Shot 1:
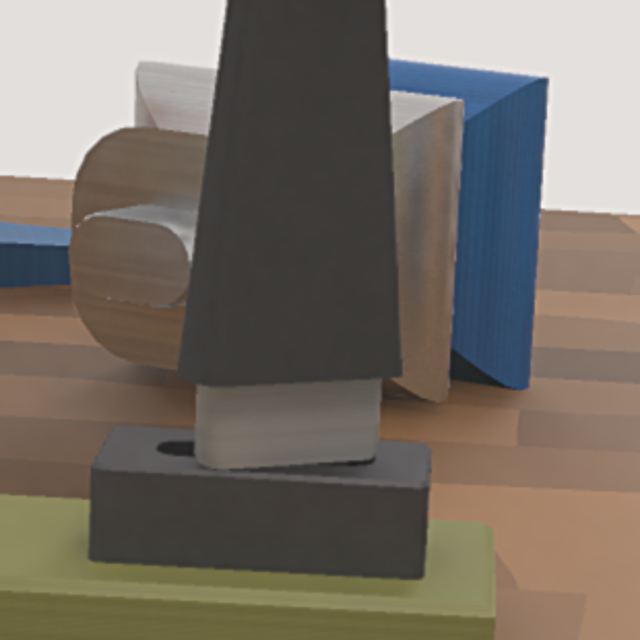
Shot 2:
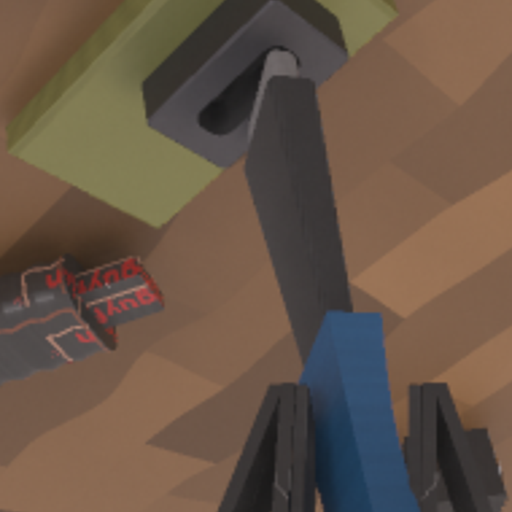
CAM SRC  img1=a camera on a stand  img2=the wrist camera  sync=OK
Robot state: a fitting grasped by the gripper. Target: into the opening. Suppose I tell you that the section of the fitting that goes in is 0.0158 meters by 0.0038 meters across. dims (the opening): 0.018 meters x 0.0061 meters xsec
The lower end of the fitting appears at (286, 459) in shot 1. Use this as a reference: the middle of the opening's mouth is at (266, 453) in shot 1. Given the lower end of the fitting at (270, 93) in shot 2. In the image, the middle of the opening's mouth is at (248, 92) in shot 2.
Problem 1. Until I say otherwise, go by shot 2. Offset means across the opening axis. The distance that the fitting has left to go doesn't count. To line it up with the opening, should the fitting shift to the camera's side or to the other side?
the camera's side
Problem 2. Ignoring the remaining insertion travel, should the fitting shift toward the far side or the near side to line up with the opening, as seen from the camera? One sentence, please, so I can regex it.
It should shift toward the near side.
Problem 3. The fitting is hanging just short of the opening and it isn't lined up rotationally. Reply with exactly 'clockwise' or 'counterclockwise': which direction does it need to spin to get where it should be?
clockwise
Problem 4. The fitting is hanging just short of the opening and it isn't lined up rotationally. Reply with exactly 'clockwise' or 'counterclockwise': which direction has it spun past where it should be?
counterclockwise
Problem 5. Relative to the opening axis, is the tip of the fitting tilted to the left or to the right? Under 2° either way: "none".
none
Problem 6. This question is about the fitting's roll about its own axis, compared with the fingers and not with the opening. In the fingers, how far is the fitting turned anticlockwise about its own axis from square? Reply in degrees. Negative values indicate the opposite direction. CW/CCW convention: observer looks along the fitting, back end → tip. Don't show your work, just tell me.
-19.3
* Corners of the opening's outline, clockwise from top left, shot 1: (160, 438), (376, 451), (374, 467), (153, 454)
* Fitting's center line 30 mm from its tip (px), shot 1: (303, 92)
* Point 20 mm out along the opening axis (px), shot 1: (276, 213)
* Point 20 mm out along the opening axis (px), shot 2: (270, 195)
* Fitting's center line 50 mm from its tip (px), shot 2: (336, 378)
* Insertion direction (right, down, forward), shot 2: [-0.23, -0.85, 0.48]
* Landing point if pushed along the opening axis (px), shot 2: (270, 93)
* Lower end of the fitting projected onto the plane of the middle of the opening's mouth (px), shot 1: (286, 461)
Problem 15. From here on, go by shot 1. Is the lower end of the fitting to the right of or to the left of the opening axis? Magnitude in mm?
Right, 2 mm
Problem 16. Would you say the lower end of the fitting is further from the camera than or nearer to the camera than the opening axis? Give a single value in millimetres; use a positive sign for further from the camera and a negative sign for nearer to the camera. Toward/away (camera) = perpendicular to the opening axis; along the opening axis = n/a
-3
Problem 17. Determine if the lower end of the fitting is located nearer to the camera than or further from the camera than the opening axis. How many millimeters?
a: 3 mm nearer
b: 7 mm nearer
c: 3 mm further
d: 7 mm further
a
